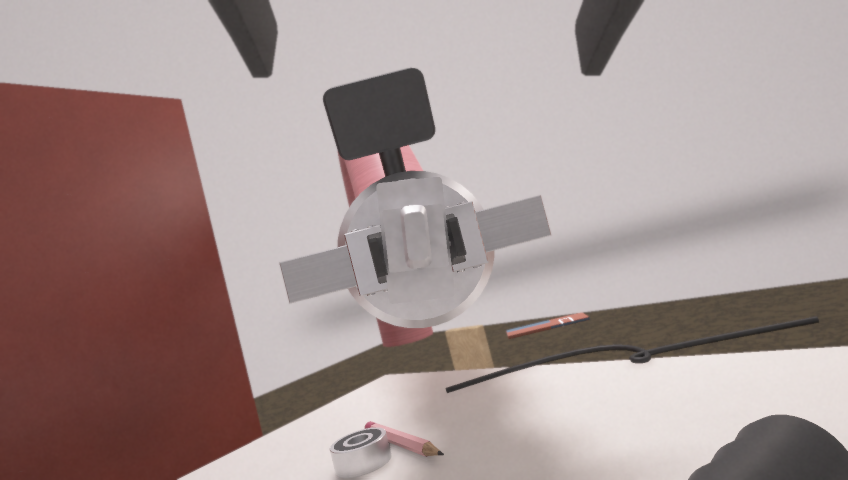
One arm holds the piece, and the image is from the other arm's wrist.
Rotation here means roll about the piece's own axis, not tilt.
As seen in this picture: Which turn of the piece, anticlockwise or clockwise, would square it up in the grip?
Anticlockwise
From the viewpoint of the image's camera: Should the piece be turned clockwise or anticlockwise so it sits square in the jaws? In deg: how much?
8.1 degrees anticlockwise
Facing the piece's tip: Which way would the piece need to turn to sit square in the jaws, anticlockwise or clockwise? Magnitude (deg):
8.1 degrees anticlockwise
